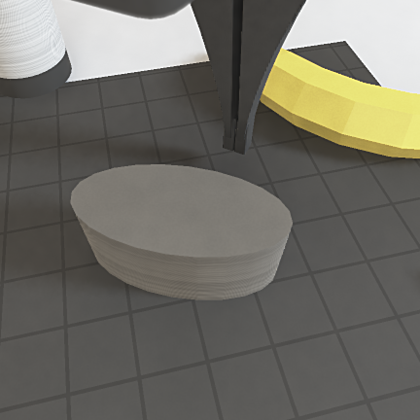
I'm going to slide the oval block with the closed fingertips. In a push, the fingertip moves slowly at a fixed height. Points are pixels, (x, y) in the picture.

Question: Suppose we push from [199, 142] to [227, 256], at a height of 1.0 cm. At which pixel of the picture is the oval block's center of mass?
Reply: [180, 233]

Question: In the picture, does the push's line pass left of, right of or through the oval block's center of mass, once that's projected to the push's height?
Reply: Right of it

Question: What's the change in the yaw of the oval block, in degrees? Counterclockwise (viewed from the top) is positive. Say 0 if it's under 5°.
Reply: -39
